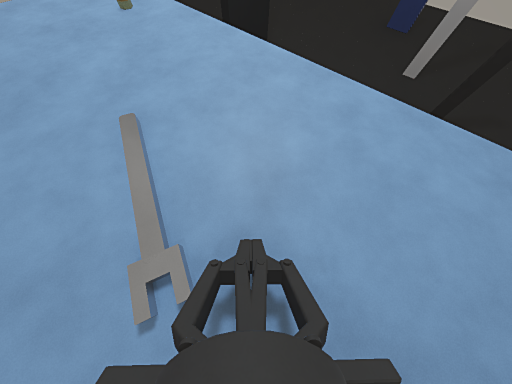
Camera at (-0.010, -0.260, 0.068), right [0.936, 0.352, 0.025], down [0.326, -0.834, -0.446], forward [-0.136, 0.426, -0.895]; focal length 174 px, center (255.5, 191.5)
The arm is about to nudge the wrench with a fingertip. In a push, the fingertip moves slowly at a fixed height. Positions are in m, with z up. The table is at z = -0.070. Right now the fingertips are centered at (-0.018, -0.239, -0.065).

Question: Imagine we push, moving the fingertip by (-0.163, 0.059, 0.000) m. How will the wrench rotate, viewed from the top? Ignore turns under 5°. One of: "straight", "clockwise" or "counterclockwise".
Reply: counterclockwise
